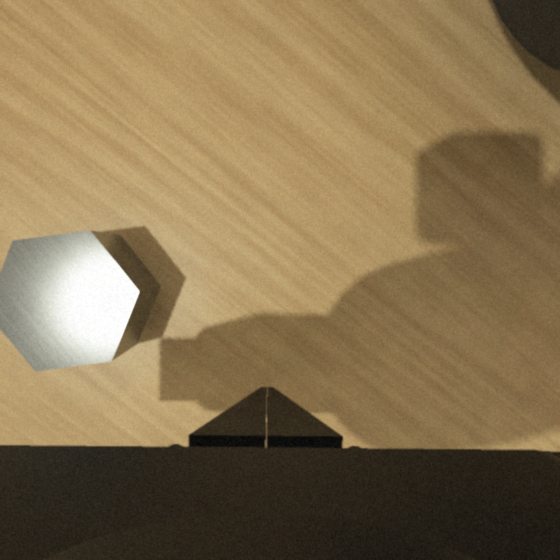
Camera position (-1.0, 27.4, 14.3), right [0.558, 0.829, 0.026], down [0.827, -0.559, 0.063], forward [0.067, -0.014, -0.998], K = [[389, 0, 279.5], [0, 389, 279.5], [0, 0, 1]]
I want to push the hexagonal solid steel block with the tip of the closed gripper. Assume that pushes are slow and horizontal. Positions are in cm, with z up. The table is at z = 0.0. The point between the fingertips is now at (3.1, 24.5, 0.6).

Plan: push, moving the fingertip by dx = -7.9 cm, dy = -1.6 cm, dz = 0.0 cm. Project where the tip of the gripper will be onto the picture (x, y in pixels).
(101, 234)

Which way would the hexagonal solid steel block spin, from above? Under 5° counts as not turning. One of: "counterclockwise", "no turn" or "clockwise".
counterclockwise
